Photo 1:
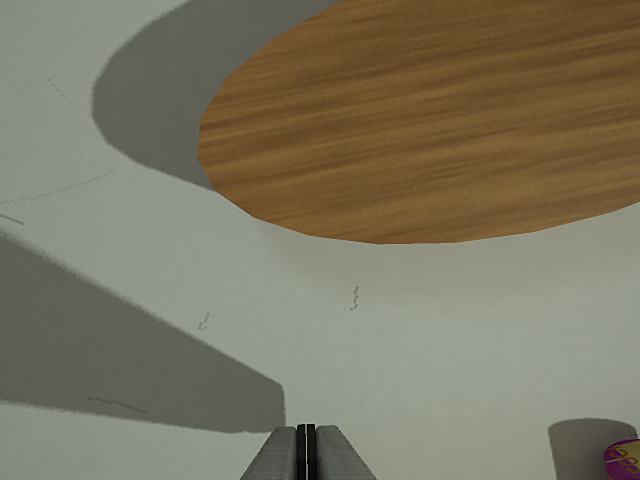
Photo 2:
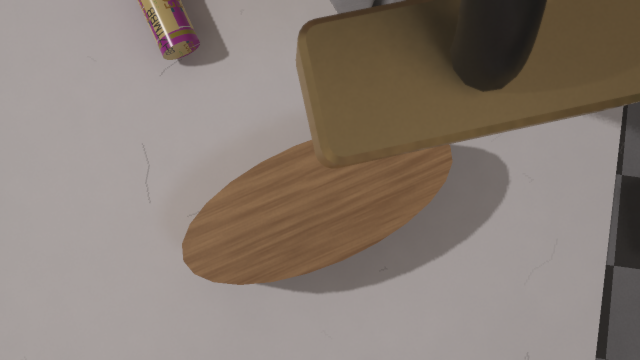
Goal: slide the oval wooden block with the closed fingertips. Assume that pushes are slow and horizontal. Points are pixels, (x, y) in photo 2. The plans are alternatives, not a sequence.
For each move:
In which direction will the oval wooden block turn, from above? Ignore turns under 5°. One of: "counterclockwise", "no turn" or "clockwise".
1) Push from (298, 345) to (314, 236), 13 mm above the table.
no turn
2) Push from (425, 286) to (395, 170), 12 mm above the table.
counterclockwise
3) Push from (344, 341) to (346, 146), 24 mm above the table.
counterclockwise
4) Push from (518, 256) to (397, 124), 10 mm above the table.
counterclockwise
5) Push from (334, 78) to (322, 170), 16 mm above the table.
no turn
